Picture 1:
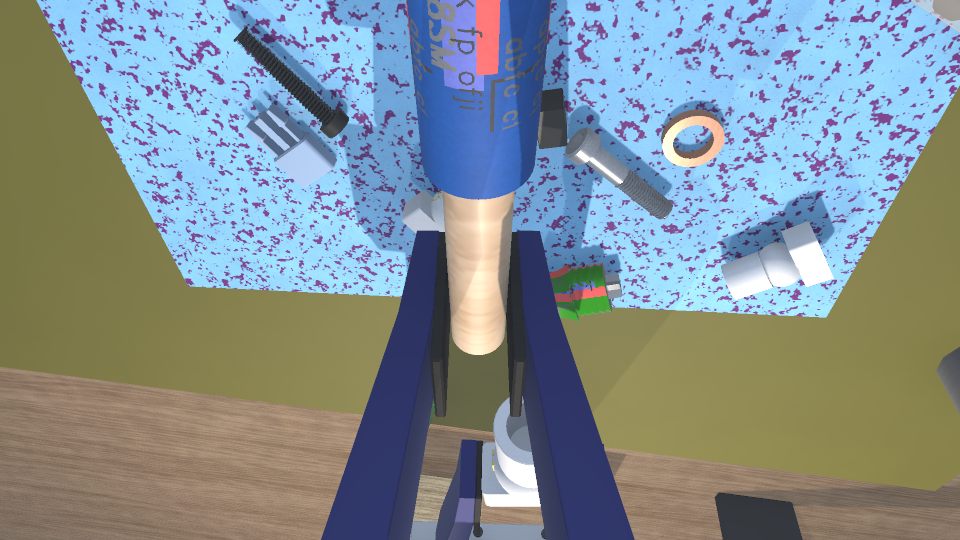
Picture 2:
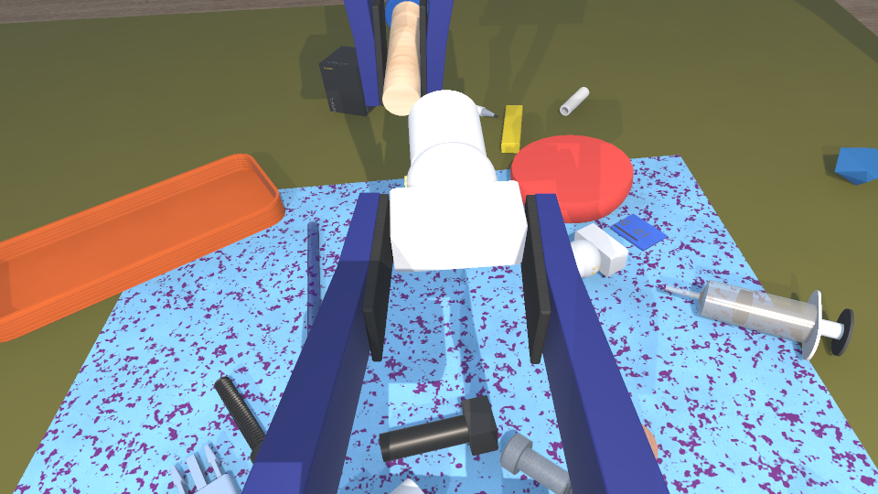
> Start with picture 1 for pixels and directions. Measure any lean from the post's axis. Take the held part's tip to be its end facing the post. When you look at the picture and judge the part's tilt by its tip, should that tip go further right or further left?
The tip should go further right.
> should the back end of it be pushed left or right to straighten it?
left
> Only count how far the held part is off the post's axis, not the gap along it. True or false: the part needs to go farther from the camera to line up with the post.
True
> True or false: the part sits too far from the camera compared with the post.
False
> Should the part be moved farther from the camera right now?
Yes
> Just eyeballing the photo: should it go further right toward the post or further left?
It should go further left.
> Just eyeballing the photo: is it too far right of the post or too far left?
It's too far right.
